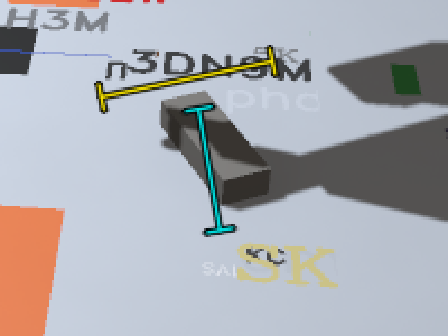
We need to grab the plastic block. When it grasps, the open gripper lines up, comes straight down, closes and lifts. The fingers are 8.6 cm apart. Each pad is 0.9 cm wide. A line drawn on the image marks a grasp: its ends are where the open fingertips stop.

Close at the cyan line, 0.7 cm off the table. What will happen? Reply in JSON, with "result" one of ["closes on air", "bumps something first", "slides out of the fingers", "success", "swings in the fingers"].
{"result": "bumps something first"}
